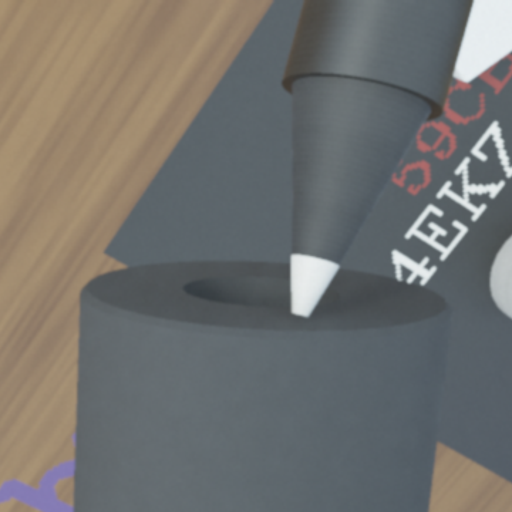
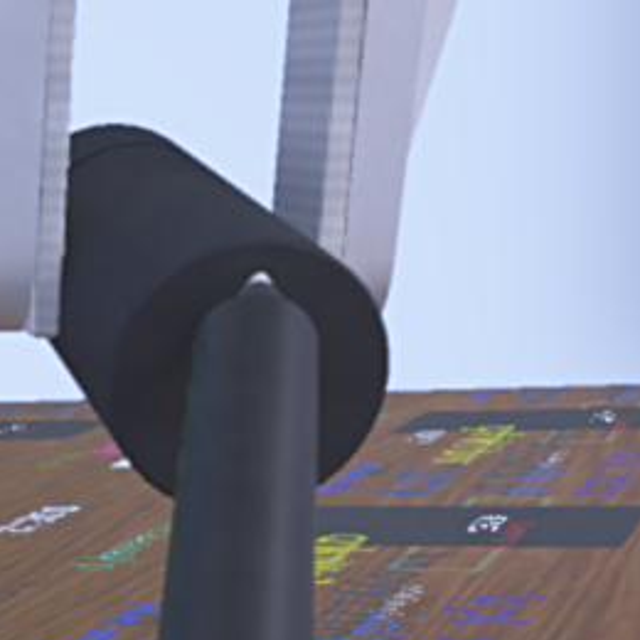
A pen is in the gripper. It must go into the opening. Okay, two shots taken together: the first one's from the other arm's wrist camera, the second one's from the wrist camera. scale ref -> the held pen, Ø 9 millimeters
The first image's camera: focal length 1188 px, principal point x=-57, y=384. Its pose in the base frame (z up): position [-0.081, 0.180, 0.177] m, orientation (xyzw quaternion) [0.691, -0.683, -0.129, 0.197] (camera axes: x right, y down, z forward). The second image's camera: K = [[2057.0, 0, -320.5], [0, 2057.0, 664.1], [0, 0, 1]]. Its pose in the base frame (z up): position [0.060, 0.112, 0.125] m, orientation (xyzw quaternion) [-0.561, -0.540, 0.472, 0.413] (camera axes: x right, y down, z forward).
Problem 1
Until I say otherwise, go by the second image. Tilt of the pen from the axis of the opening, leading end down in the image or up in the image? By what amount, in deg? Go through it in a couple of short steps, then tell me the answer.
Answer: Leading end at x=260, y=279
30 mm back along its center line: x=247, y=461
If it were straight, that would be at x=379, y=379
The difference has a component of 89.0 px down in the image
At about 14.53 px/mm, that's 89.0 / 14.53 = 6.1 mm
Its tail end leans asin(6.1 / 30) = 12° that way, so its leading end points up in the image
=> 12 degrees up

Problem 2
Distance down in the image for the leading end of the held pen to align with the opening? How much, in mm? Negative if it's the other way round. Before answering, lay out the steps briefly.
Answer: Leading end at x=260, y=279, opening at x=248, y=380
Gap along the axis ≈ 0.3 mm
Pushed straight in, it lands at x=259, y=278
Its miss has a component of 102.6 px up in the image
Scale that way ≈ 12.31 px/mm
Offset = 102.6 / 12.31 = 8.3 mm
=> 8.3

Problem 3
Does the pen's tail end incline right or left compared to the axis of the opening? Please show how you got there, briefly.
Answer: Leading end at x=260, y=279
30 mm back along its center line: x=247, y=461
If it were straight, that would be at x=379, y=379
The difference has a component of 113.7 px left
At about 14.92 px/mm, that's 113.7 / 14.92 = 7.6 mm
Its tail end leans asin(7.6 / 30) = 15° that way, so its leading end points right
=> Left
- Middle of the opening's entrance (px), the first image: x=260, y=291
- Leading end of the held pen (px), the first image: x=300, y=314
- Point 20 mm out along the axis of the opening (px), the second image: x=319, y=453
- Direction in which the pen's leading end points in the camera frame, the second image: [0.25, -0.56, 0.79]
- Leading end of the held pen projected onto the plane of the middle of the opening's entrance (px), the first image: x=299, y=319

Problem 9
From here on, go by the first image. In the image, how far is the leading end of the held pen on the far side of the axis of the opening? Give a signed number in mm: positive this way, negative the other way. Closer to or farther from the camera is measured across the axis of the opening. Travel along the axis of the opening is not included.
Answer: -8.0

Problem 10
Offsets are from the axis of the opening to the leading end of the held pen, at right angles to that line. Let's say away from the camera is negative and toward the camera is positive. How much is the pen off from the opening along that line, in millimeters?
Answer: +8.0 mm
